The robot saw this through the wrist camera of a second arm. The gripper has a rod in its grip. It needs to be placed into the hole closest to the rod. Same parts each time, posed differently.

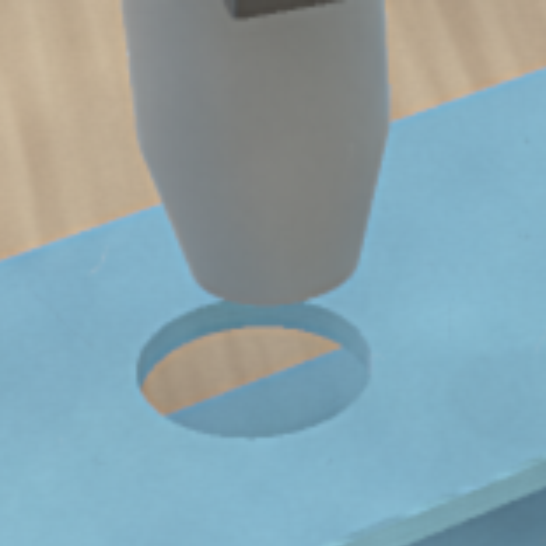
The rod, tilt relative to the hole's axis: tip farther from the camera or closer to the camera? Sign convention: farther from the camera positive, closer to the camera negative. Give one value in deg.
-4
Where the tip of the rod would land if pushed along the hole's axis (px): (282, 389)
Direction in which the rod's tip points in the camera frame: [0.06, 0.75, 0.66]
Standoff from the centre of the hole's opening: 12 mm

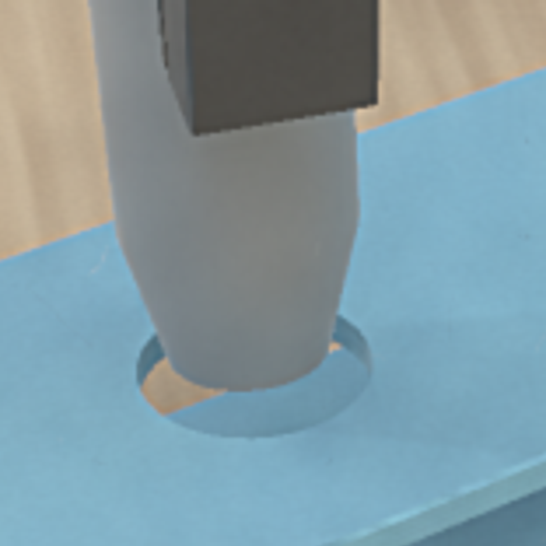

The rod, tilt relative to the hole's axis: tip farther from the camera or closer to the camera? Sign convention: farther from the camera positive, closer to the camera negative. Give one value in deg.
-4
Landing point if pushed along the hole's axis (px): (250, 379)
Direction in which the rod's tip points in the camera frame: [0.05, 0.74, 0.67]
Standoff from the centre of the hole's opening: 3 mm

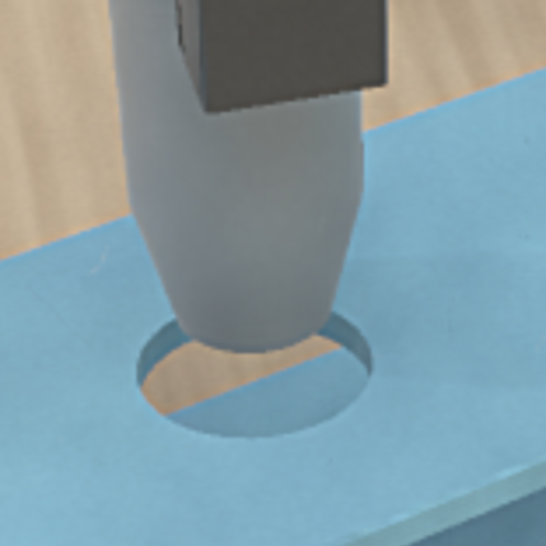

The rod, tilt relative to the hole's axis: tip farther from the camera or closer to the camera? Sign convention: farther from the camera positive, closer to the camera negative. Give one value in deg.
0
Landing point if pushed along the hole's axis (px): (253, 311)
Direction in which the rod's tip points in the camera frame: [0.03, 0.70, 0.72]
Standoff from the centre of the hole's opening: 0 mm

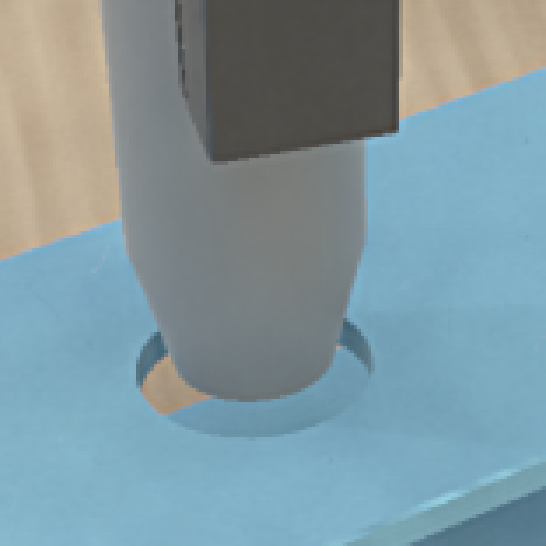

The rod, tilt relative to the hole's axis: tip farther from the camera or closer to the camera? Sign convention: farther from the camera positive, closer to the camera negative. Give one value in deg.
0
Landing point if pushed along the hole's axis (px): (254, 365)
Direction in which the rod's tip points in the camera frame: [0.03, 0.70, 0.72]
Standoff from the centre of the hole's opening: 1 mm

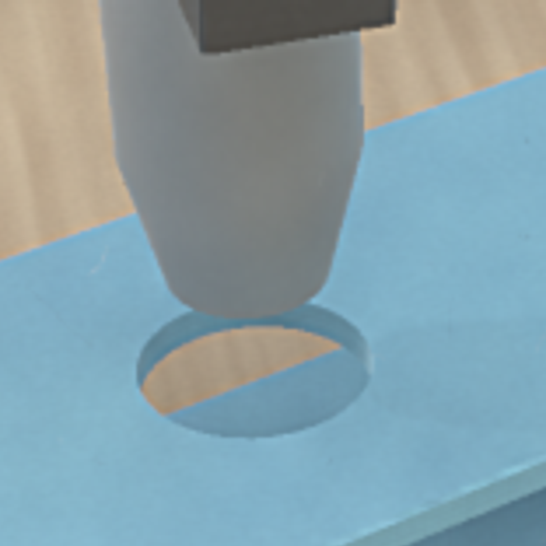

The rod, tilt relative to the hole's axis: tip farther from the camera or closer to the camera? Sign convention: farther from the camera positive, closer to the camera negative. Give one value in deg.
0
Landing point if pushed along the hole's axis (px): (253, 364)
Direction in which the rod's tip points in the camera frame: [0.03, 0.70, 0.72]
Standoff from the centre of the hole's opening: 9 mm
